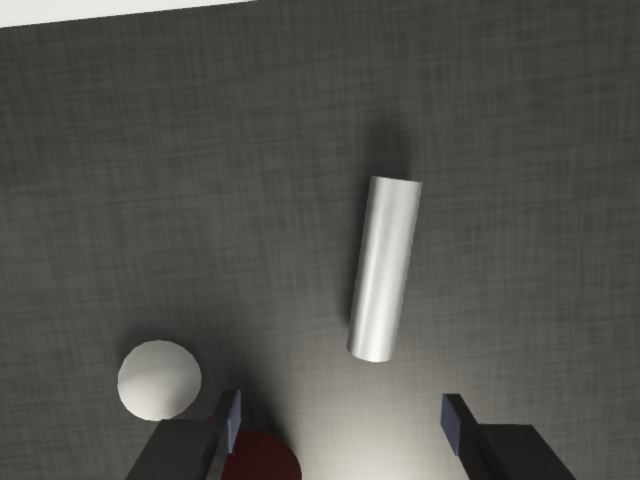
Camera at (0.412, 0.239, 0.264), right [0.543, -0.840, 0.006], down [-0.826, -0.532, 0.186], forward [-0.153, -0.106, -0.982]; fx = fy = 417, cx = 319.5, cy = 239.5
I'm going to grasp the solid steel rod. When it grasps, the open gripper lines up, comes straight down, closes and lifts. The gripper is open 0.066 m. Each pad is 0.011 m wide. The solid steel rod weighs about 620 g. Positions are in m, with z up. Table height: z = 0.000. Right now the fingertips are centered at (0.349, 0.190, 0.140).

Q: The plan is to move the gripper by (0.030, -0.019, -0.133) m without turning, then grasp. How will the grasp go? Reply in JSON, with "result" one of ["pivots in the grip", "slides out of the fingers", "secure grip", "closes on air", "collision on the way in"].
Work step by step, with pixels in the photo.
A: Open fingertips: (328, 263) and (432, 265)
Their height above the table: 0.007 m
Way in: clear.
The fingers overlap it by 0.023 m from their tips.
Width at the pads: 0.031 m
Once gripped, the pads press on it about 5° from head-on.
Weight: about 620 g
Center of mass: (382, 268), 0.000 m horizontally from the middle of where it's gripped
The pads can hold that.
Answer: {"result": "secure grip"}
